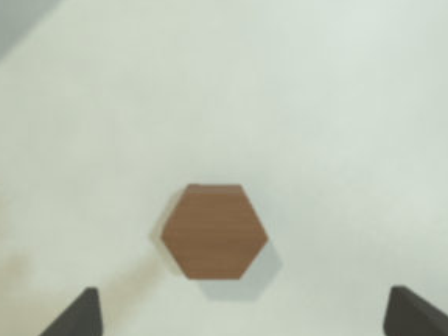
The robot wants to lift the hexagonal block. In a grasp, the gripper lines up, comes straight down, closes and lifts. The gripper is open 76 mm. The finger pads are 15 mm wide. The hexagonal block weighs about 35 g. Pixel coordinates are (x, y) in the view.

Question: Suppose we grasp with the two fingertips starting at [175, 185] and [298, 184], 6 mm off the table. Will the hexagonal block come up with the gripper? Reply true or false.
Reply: false
